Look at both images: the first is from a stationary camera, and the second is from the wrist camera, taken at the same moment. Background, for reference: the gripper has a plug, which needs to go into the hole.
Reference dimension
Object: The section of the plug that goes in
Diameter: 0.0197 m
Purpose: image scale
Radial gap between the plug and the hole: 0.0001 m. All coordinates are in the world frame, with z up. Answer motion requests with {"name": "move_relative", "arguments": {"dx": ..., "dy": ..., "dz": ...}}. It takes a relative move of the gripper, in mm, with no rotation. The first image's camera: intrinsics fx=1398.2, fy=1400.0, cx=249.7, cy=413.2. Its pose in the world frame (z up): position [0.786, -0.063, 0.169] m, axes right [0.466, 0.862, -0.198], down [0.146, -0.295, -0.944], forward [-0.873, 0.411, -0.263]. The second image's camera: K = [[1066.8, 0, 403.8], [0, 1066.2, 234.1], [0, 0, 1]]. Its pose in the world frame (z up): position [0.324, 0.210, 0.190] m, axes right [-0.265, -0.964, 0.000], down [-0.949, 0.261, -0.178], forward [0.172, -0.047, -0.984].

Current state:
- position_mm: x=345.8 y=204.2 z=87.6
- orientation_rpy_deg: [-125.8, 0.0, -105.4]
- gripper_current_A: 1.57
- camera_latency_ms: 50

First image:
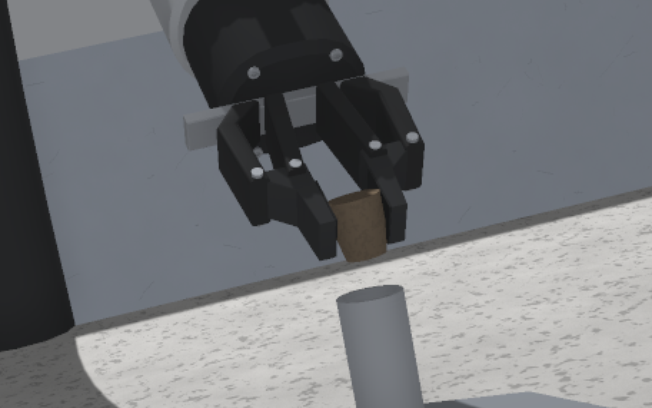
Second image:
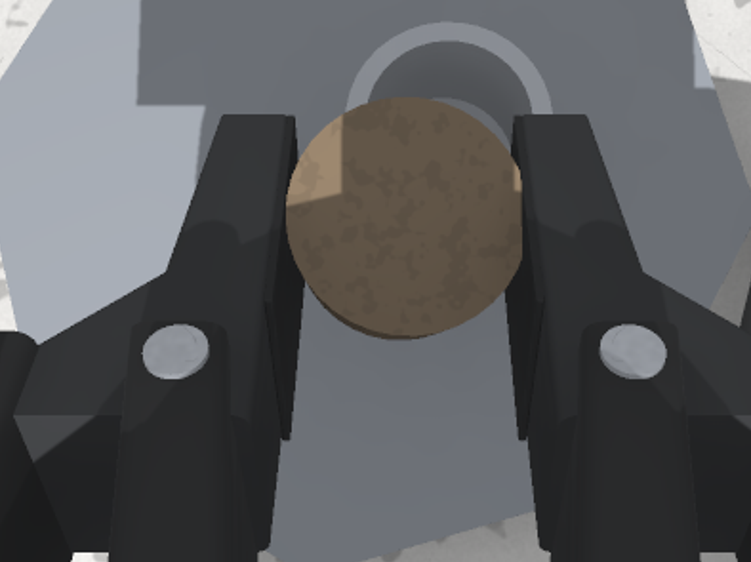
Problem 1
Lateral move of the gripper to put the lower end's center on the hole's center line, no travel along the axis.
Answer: {"name": "move_relative", "arguments": {"dx": 15.7, "dy": -11.2, "dz": 0.0}}
